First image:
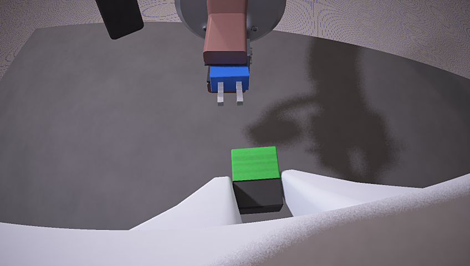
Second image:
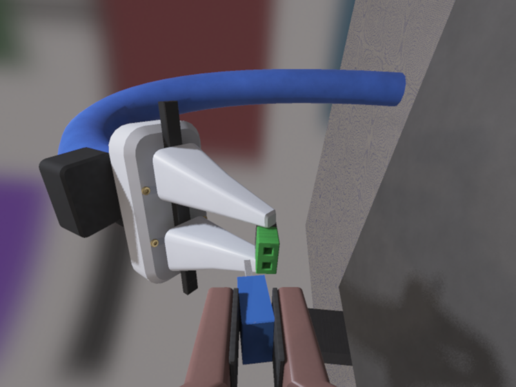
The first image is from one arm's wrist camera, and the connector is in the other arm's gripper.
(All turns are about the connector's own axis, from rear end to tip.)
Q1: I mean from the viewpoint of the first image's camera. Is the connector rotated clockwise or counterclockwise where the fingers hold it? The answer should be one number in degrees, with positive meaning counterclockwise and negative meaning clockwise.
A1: 0
